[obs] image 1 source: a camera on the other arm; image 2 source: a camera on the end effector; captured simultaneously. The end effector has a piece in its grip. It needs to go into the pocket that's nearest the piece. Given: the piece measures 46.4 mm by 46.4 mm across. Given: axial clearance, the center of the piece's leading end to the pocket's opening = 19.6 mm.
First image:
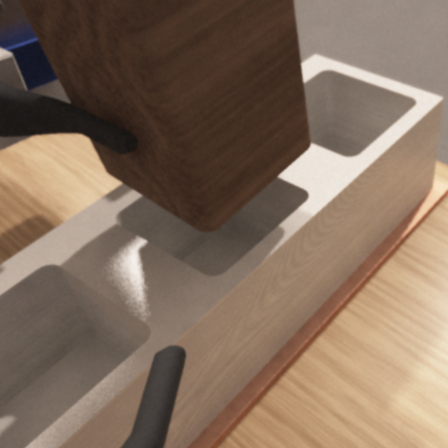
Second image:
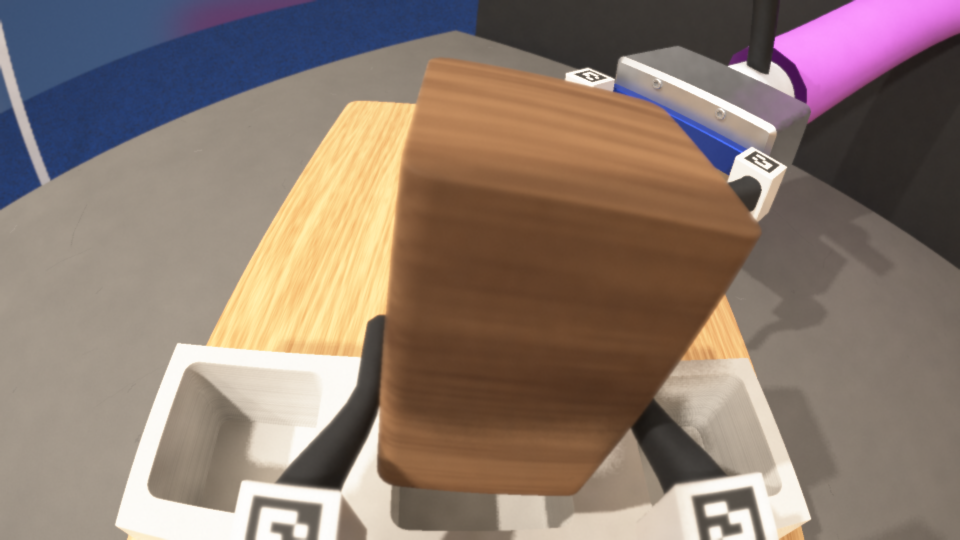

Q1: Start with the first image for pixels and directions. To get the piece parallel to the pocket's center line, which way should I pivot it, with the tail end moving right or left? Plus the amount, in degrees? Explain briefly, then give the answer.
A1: Bottom at (209, 155)
30 mm back along its center line: (182, 67)
If it were straight, that would be at (186, 61)
The difference has a component of 6.0 px left
At about 3.89 px/mm, that's 6.0 / 3.89 = 1.5 mm
Its tail end leans asin(1.5 / 30) = 3° that way, so its bottom points right
Answer: Right, 3°
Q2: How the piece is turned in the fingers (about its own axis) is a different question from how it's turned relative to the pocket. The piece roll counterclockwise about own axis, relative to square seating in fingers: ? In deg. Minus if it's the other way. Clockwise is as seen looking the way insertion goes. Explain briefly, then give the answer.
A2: Across its bottom, its midline runs from (151, 201) to (260, 115)
Square in the fingers, that would run from (151, 201) to (261, 115)
So it's rolled about 0°
Answer: 0
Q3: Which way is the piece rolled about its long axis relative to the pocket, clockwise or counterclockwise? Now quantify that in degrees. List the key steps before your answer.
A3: Across its bottom, its midline runs from (151, 201) to (260, 115)
Matched to the pocket, that would run from (153, 202) to (258, 114)
So it's rolled about 2° clockwise
Answer: Clockwise, 2°
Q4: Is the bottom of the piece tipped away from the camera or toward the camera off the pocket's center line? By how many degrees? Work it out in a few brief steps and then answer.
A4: Bottom at (209, 155)
30 mm back along its center line: (182, 67)
If it were straight, that would be at (186, 61)
The difference has a component of 5.2 px toward the camera
At about 1.85 px/mm, that's 5.2 / 1.85 = 2.8 mm
Its tail end leans asin(2.8 / 30) = 5° that way, so its bottom points away from the camera
Answer: Away, 5°
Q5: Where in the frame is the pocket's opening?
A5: (213, 206)
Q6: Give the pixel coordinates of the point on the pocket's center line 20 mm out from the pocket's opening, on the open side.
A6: (200, 155)
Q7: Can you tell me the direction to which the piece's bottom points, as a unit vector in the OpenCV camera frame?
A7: [0.04, 0.57, 0.82]
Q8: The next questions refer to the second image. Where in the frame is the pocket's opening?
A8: (480, 448)
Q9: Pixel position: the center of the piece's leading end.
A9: (481, 406)
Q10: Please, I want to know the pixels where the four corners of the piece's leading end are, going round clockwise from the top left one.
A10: (395, 325), (560, 345), (584, 496), (374, 483)
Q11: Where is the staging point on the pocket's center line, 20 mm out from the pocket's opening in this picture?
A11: (488, 412)
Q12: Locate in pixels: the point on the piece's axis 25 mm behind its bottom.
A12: (504, 339)
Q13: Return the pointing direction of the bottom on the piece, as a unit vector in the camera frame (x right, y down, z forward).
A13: [-0.19, 0.75, 0.63]
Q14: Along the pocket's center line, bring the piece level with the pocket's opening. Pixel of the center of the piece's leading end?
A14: (474, 442)
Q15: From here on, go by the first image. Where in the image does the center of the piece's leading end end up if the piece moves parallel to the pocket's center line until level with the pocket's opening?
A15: (221, 205)
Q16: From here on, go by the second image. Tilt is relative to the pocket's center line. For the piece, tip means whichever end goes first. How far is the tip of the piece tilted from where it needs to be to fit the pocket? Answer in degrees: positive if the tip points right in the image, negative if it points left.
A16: -5°
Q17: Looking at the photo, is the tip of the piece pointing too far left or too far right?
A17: It's pointing too far left.
